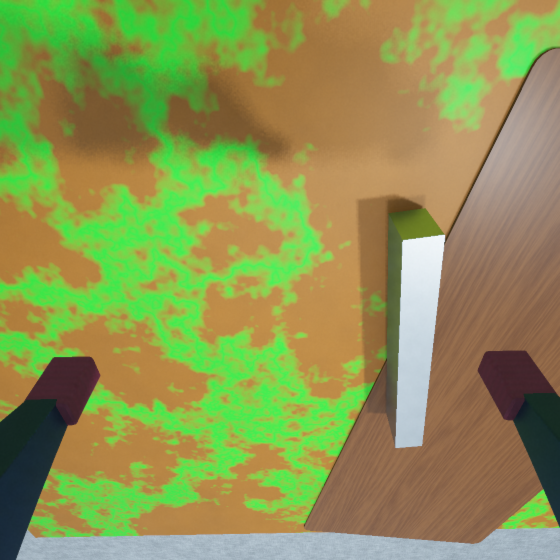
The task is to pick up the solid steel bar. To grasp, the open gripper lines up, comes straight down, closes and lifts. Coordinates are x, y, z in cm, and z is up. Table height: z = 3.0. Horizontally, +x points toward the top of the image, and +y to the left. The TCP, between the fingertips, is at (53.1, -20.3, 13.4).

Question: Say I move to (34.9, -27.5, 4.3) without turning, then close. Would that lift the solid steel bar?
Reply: No.

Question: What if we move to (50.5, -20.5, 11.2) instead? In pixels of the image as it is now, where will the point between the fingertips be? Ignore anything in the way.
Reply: (290, 364)

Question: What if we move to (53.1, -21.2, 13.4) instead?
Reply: (318, 363)

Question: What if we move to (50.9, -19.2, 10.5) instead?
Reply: (254, 343)

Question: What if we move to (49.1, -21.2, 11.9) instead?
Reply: (307, 406)
